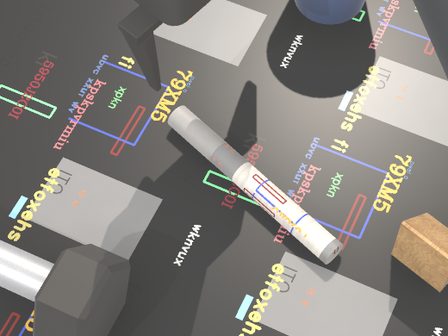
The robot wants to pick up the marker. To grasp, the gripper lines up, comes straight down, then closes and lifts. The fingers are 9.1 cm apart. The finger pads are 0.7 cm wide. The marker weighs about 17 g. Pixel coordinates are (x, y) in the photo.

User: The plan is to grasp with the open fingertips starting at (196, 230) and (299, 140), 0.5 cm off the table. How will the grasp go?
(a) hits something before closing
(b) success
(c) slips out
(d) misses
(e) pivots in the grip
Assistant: b
